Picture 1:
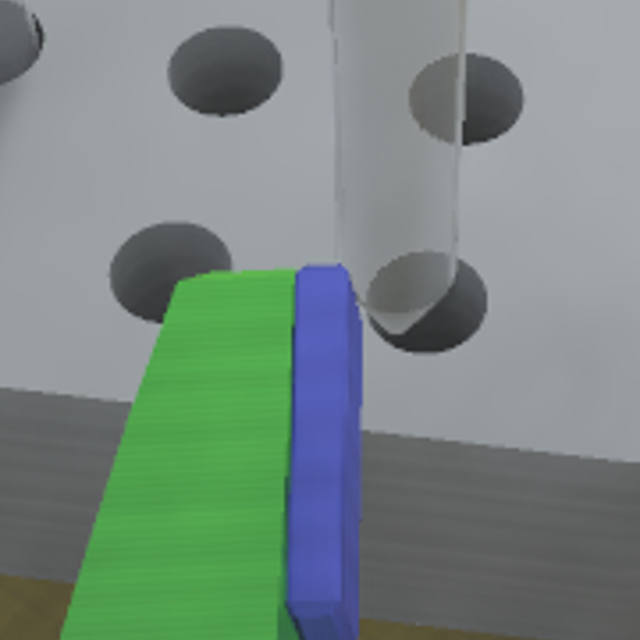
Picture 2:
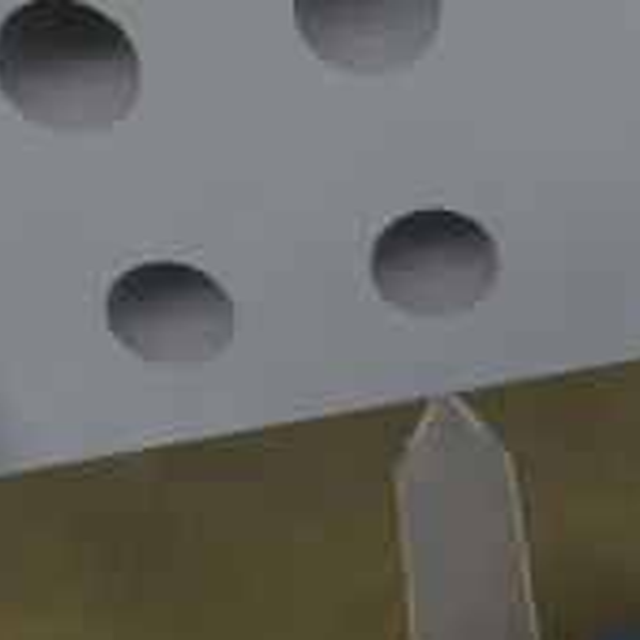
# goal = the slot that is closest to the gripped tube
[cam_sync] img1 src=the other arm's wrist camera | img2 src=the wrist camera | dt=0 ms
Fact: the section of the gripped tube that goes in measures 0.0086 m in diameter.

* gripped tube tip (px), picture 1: (396, 322)
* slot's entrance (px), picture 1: (426, 302)
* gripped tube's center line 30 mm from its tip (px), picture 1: (398, 65)
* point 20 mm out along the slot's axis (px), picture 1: (416, 151)
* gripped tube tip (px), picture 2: (445, 403)
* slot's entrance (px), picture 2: (434, 265)
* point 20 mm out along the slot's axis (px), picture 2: (446, 456)
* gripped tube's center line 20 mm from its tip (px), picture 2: (470, 595)
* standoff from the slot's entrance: 7.3 mm
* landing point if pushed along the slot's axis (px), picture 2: (441, 338)
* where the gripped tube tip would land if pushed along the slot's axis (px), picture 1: (401, 372)
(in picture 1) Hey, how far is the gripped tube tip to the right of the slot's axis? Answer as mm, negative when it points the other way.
-2.4
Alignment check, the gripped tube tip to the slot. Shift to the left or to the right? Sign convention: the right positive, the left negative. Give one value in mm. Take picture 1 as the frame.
2.4
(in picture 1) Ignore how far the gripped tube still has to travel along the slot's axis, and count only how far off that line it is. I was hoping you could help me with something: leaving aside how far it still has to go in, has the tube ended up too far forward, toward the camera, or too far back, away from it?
forward
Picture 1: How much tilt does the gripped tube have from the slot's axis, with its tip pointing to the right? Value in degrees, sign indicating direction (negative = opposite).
-3
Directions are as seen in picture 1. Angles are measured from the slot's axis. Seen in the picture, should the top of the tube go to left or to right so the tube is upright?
left
